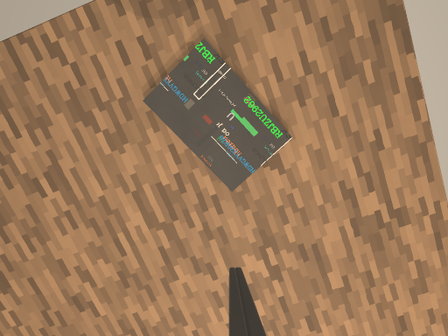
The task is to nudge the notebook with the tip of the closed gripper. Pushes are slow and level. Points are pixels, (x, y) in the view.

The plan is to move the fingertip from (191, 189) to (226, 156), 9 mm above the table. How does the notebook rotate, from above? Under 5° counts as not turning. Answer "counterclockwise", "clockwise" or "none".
counterclockwise
